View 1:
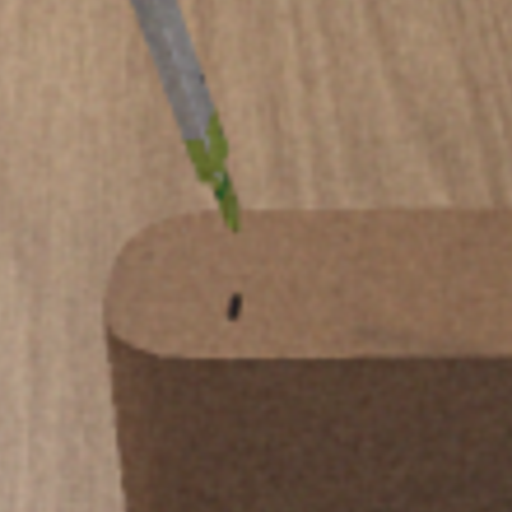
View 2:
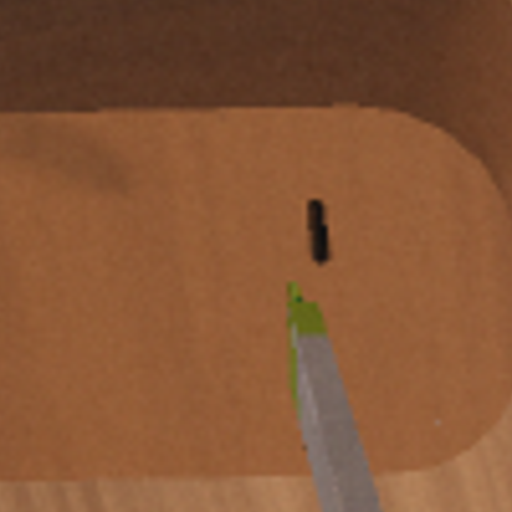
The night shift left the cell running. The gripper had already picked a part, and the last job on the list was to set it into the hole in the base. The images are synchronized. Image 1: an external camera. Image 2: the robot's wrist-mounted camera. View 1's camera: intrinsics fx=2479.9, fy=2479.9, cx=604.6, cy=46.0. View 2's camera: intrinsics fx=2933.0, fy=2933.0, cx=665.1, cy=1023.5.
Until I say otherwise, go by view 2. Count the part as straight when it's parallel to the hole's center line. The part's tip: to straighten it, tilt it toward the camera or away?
Toward, by 6°.
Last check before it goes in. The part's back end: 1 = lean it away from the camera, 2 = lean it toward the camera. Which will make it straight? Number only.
1
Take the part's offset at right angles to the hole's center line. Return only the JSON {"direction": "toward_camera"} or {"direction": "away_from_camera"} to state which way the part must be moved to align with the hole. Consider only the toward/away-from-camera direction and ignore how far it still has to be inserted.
{"direction": "toward_camera"}
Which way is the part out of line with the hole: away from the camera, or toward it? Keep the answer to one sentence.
It is out of line away from the camera.
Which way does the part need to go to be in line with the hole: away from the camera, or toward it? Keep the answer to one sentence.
It needs to go toward the camera.
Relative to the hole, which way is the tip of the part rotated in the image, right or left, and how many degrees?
Left, 12 degrees
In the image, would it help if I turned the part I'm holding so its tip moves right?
Yes
